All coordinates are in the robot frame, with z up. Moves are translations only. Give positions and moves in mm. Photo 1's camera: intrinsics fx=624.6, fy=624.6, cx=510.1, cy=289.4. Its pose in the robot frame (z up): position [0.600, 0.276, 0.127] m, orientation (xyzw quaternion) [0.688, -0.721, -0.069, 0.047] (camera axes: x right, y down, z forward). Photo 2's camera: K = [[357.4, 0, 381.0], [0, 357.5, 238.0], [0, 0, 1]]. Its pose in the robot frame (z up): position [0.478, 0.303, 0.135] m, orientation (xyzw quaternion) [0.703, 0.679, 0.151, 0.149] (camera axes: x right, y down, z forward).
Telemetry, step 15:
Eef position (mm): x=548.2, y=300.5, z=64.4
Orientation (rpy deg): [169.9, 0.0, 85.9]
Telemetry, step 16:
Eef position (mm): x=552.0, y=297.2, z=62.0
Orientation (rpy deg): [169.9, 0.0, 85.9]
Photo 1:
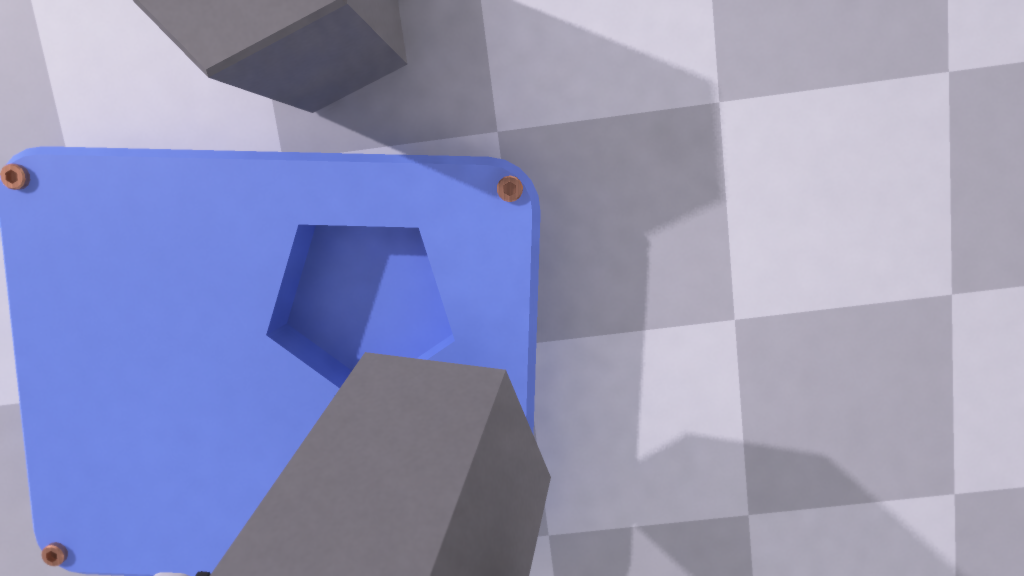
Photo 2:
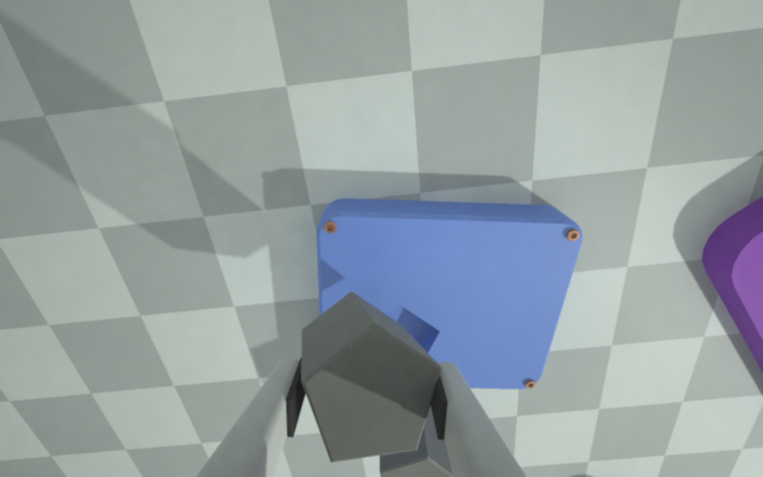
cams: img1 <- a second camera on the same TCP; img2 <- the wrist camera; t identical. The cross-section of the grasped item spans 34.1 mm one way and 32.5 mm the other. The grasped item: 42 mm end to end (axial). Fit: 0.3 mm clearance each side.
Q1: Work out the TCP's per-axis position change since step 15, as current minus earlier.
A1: x=3.8, y=-3.3, z=-2.4
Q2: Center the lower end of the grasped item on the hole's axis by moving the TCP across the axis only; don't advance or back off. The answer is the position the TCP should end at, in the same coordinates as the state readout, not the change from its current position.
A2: x=568.7, y=314.0, z=62.0
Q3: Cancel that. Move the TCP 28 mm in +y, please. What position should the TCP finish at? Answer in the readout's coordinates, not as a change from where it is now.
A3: x=552.0, y=325.2, z=62.0
